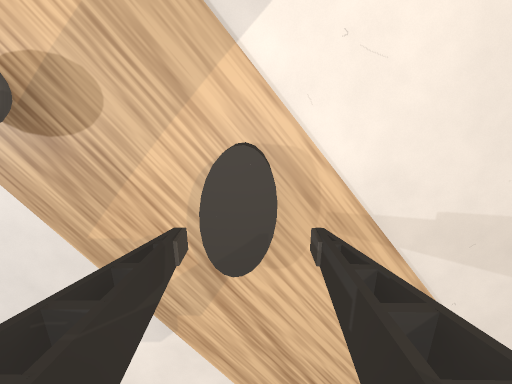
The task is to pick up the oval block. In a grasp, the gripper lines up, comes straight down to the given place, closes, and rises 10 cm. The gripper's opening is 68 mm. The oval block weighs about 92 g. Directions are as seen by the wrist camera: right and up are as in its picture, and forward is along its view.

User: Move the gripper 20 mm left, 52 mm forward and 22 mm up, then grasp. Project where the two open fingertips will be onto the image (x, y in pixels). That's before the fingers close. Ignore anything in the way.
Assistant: (180, 196) and (268, 197)

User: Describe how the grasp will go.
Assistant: A finger hits the oval block on the way in.
